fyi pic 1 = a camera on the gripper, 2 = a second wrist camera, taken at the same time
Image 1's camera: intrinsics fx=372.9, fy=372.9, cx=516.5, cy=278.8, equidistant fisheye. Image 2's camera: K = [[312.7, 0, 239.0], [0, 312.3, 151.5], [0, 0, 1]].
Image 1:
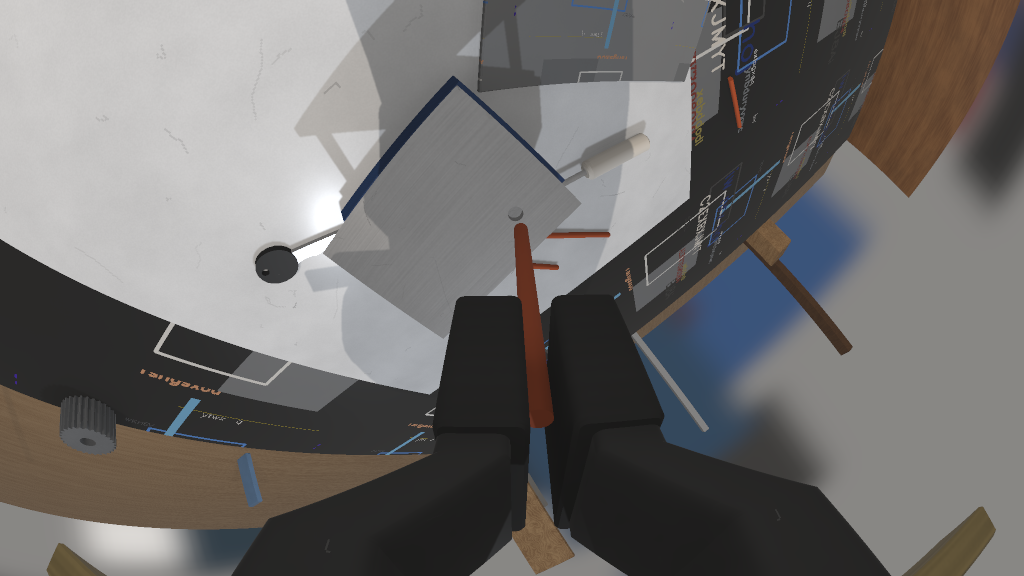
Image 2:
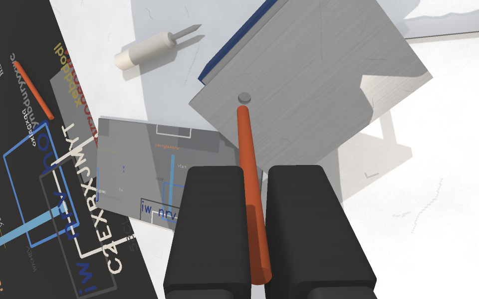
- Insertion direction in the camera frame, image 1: [-0.12, -0.47, 0.87]
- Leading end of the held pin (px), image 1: (520, 229)
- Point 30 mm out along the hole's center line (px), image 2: (239, 132)
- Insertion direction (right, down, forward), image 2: [0.07, -0.50, 0.87]
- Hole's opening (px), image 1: (515, 213)

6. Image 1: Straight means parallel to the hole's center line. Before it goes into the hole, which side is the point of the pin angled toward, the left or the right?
It's angled toward the right.

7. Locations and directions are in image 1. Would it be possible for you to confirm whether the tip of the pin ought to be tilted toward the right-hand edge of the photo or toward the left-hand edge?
It ought to be tilted toward the left-hand edge.
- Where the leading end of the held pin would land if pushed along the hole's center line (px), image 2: (244, 97)
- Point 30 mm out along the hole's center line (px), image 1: (529, 251)
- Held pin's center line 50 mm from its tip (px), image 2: (251, 200)
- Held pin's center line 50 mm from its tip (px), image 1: (531, 335)
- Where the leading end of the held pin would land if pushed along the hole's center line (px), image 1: (515, 215)
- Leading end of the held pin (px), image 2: (242, 110)
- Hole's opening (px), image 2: (244, 98)
